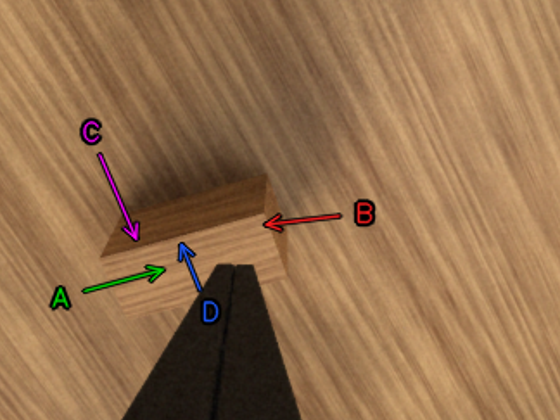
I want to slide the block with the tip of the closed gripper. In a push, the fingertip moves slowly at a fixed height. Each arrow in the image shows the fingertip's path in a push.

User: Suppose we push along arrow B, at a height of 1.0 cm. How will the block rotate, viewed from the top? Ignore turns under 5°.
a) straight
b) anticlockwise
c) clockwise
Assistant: a
